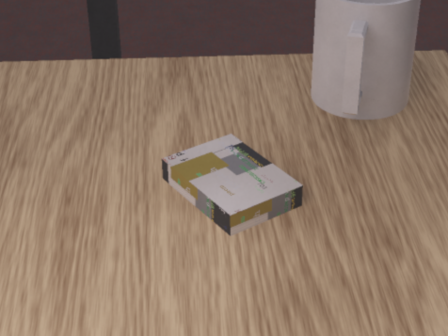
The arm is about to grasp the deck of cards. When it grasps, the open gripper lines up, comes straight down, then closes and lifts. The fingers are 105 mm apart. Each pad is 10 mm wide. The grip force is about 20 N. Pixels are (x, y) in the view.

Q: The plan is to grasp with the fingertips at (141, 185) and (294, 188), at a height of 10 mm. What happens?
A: A finger hits the deck of cards on the way in.
